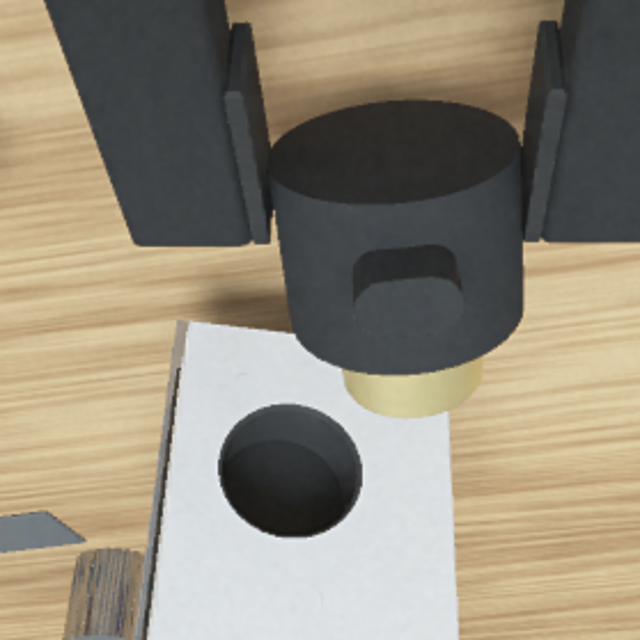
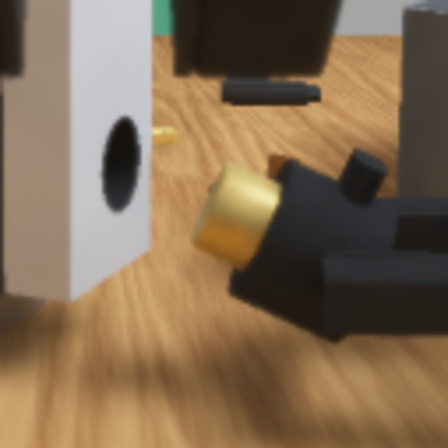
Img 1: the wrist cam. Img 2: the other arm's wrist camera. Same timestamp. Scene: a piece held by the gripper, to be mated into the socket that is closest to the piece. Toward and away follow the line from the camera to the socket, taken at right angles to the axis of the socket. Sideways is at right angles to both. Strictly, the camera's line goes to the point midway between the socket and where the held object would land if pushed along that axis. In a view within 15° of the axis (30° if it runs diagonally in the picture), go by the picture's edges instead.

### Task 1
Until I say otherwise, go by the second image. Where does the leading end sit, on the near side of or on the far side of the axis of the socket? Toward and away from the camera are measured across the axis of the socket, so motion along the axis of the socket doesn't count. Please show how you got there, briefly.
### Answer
The second image: leading end at (208, 203), socket at (121, 164)
The first image: leading end at (413, 377), socket at (291, 468)
Let g be the gap along the axis, d the offset away from the second image's camera, and s the offset downward in the second image
s ≈ 5.8 mm
In the second image it looks 16.8 mm out along the axis: 0.92 g + 0.39 d - 0.01 s = 16.8
In the first image it looks 9.8 mm across the axis (right is positive): -1.0 d - 0.07 s = 9.8
Solving: g = 22.7 mm, d = -10.2 mm
Final answer: near side
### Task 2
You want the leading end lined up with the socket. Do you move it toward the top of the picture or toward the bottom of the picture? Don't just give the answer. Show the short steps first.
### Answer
Leading end at (208, 203), socket at (121, 164)
Gap along the axis ≈ 22.6 mm
Pushed straight in, it lands at (98, 191)
Its miss has a component of 29.3 px toward the bottom of the picture
Scale that way ≈ 5.06 px/mm
Offset = 29.3 / 5.06 = 5.8 mm
Final answer: up
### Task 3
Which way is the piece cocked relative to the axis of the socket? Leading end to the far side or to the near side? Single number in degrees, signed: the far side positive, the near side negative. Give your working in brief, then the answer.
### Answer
If it were straight, the piece would be seen about 71° from end-on
It's seen about 95° from end-on
Its tail end leans 95 - 71 = 24° to the far side, so its leading end points to the near side
Final answer: -24
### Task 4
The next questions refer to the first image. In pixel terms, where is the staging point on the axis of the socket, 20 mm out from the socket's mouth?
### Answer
(319, 400)
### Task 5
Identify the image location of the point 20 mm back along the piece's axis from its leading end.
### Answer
(401, 237)
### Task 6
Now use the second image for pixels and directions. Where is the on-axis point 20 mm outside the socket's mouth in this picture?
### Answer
(215, 173)
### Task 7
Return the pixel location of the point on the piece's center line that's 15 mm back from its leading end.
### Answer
(282, 237)
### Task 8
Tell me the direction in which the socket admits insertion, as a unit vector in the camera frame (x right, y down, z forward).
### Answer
[-0.92, -0.06, 0.40]
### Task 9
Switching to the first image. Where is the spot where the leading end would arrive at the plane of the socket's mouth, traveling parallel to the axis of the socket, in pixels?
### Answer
(372, 454)
